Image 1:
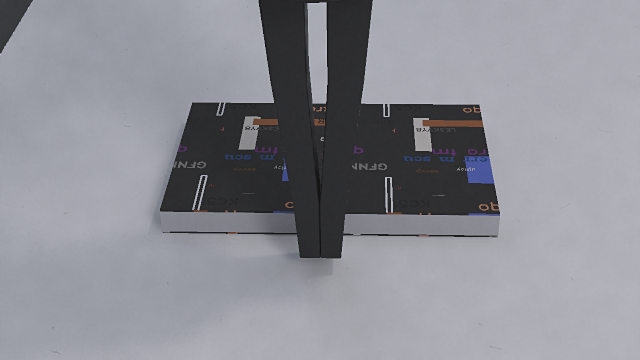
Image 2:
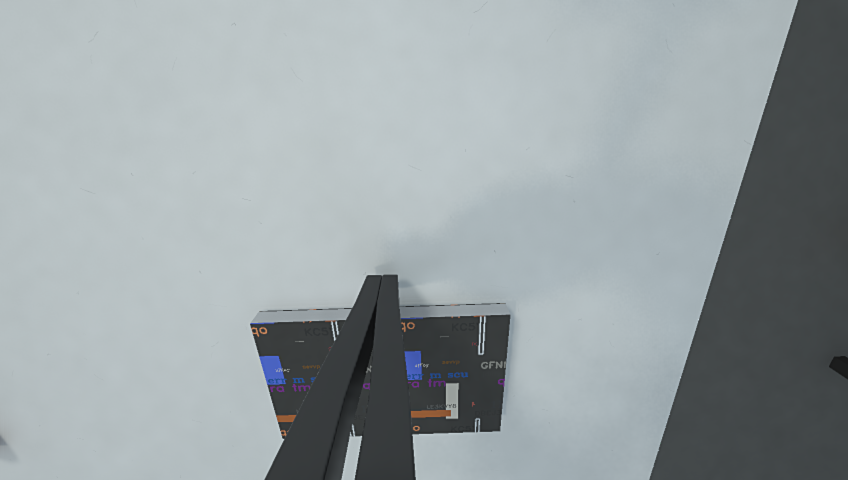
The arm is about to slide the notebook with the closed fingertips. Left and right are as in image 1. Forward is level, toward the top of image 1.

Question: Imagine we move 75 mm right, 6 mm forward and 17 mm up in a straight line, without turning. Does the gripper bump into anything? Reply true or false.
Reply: false
